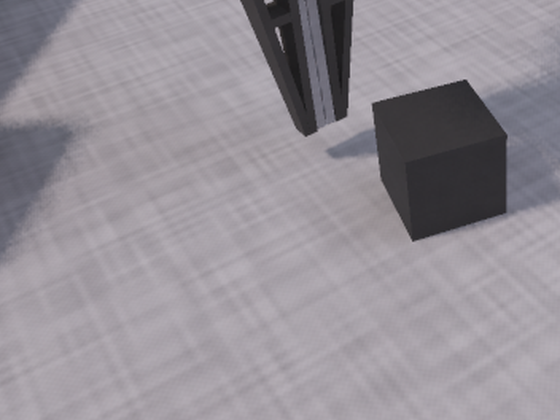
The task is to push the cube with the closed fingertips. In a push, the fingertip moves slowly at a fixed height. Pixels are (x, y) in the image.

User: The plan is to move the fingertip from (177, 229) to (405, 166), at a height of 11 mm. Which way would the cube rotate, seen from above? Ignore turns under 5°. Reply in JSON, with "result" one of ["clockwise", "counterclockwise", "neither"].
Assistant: {"result": "neither"}

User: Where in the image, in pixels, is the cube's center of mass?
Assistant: (439, 158)

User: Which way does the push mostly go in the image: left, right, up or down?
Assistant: right
